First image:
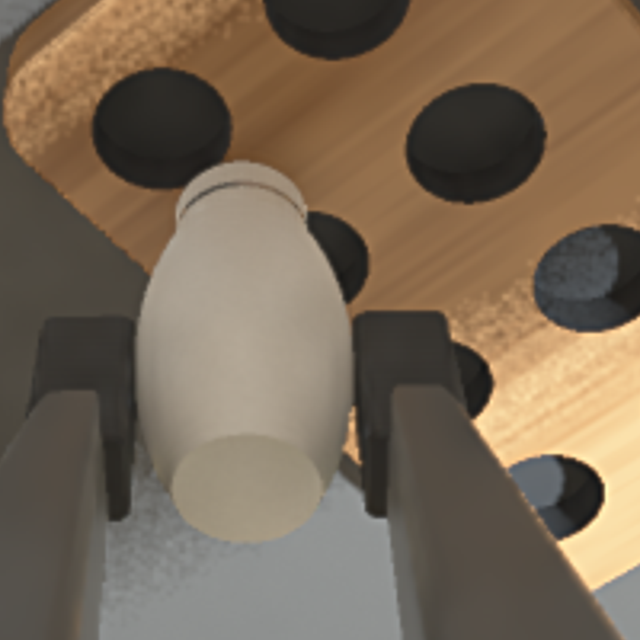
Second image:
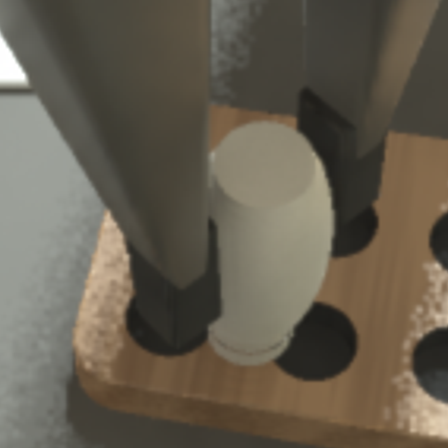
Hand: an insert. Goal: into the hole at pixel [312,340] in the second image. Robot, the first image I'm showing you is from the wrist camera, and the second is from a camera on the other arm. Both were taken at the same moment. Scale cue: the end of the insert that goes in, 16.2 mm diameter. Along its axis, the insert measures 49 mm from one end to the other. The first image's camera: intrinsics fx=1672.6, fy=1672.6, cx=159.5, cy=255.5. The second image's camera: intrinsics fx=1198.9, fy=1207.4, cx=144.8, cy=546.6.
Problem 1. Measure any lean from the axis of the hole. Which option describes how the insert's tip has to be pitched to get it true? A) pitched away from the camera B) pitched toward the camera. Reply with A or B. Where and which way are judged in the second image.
B
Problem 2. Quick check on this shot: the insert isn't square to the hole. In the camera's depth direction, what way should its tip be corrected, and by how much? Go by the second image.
Toward the camera, 2.4°
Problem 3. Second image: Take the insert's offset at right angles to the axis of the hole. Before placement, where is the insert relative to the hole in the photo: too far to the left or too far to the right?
It's too far to the left.
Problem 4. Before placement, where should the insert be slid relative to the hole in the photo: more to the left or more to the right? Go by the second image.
It should be slid more to the right.
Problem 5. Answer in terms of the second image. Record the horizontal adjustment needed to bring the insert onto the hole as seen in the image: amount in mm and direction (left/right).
12.1 mm right
